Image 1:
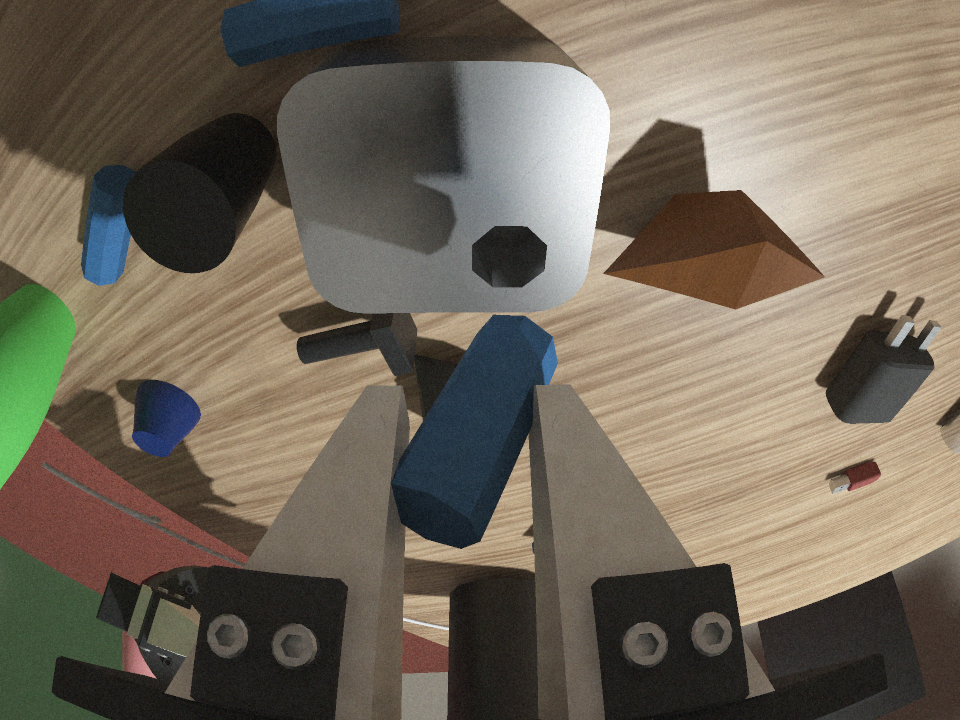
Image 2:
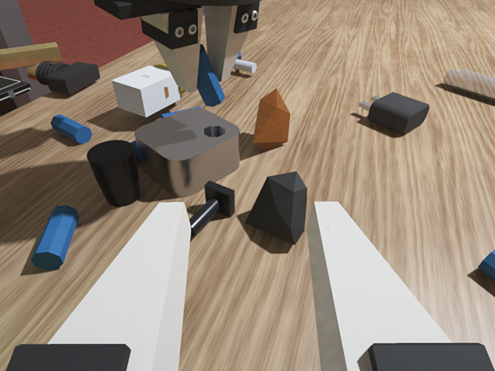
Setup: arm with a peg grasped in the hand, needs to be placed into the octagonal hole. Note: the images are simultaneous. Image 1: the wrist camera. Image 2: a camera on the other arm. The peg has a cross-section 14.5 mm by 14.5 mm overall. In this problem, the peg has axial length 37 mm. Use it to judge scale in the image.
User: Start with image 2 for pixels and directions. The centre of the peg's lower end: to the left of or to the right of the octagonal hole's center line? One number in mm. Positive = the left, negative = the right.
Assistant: -1
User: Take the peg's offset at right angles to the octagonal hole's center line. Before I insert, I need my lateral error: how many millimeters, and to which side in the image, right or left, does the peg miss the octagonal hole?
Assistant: 1 mm, right
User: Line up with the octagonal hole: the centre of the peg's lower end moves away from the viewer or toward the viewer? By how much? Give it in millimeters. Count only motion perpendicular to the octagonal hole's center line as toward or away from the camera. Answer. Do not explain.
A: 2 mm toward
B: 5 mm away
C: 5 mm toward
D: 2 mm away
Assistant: D
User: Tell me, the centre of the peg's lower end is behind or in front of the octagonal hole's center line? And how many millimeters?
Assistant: In front, 2 mm
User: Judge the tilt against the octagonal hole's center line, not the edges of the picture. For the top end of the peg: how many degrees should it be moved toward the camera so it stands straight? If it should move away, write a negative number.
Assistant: -15°
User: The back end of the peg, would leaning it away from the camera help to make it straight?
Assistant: Yes
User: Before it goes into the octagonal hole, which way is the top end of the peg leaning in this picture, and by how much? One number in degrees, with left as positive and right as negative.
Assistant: 18°
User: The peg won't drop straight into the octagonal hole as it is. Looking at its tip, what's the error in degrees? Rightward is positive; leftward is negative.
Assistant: +18°
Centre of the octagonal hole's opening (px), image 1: (509, 258)
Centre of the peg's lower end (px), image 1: (517, 347)
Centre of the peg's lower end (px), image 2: (214, 98)
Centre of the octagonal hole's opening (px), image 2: (214, 131)
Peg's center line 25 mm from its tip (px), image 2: (200, 68)
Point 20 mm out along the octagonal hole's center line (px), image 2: (212, 105)
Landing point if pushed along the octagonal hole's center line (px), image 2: (216, 132)
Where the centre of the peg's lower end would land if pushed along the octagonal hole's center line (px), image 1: (508, 265)
